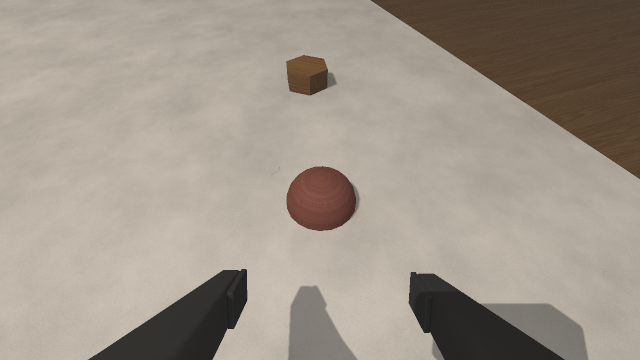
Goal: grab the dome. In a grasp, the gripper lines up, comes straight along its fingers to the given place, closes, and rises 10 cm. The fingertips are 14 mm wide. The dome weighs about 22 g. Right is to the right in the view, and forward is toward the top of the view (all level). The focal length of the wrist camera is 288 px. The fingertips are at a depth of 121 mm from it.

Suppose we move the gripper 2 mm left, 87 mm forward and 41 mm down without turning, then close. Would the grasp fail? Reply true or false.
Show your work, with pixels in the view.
Open fingertips: (275, 189) and (369, 190)
Their height above the table: 12 mm
Way in: clear.
The fingers overlap it by 19 mm from their tips.
Width at the pads: 48 mm
Once gripped, the pads press on it about 15° from head-on.
Weight: about 22 g
Center of mass: (321, 192)
The pads can hold that.
Answer: false

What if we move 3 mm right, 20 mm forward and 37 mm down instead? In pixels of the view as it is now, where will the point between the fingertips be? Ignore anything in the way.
(331, 277)

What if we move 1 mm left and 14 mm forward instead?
(326, 255)

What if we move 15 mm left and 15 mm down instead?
(295, 298)

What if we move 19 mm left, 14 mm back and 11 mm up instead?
(278, 312)

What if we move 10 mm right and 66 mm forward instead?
(344, 171)

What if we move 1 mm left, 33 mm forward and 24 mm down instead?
(325, 244)

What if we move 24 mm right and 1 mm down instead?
(385, 287)
